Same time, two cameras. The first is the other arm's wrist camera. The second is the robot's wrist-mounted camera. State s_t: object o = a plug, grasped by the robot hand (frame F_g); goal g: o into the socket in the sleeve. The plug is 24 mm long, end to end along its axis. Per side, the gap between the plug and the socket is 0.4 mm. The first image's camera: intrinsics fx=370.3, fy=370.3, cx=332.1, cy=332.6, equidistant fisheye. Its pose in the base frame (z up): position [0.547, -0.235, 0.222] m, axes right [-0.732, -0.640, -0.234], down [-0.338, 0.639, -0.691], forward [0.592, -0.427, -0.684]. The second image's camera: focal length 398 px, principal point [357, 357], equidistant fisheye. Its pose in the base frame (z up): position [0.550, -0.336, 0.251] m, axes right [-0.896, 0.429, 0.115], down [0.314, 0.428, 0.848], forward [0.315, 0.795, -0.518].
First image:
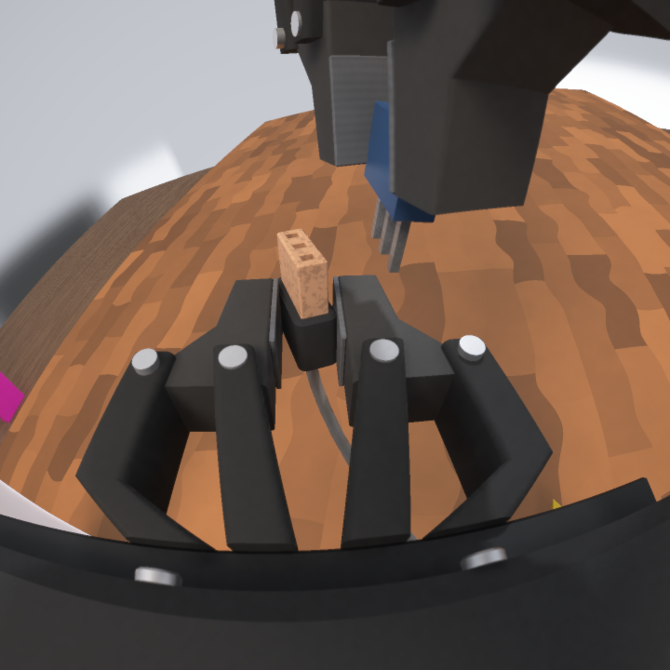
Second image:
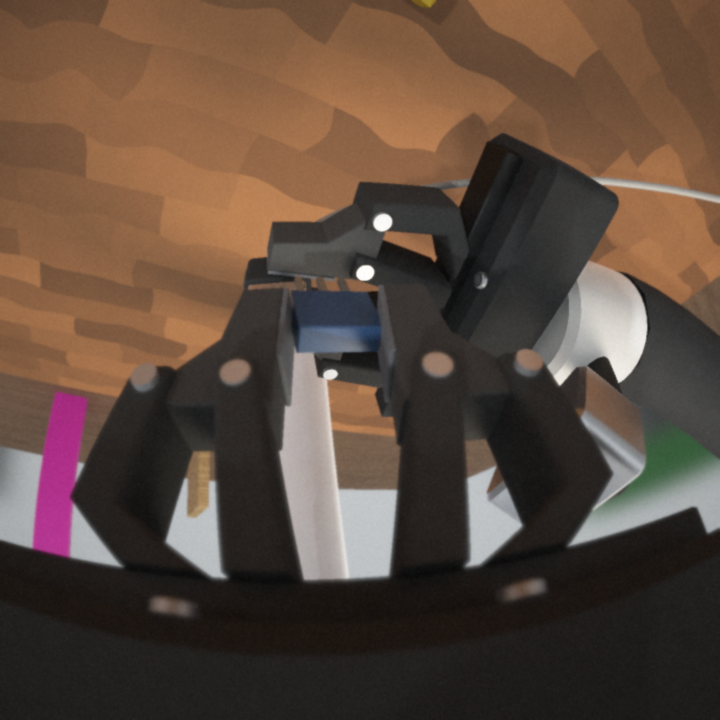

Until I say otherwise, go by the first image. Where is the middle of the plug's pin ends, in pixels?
[383, 252]

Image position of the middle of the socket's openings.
[299, 244]

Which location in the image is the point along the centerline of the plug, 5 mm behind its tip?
[389, 226]

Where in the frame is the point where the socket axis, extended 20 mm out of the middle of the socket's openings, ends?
[293, 138]

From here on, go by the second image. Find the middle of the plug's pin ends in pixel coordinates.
[319, 279]

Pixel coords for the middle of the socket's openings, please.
[275, 316]

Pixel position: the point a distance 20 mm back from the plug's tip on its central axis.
[337, 329]

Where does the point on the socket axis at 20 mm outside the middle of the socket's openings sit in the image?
[272, 373]

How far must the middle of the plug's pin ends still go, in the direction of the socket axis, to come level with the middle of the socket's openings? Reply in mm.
1.8 mm

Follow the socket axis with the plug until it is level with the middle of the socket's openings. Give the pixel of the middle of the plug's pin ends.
[319, 275]

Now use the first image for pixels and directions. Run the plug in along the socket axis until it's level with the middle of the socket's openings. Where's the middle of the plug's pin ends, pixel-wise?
[383, 261]

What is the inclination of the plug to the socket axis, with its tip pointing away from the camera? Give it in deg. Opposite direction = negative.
6

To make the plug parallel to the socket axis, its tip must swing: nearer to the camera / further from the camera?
Nearer

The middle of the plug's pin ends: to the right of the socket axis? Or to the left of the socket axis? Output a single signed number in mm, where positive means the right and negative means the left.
14.8

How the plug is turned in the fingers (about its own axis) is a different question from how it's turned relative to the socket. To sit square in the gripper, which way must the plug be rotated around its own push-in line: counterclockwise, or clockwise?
It must be rotated counterclockwise, by 10 degrees.

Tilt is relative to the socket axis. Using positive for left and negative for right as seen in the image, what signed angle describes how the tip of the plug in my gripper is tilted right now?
7°

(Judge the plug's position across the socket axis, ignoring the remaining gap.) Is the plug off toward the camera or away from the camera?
toward the camera

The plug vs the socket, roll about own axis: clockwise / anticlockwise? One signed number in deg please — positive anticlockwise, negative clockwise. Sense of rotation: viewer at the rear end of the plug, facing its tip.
-10
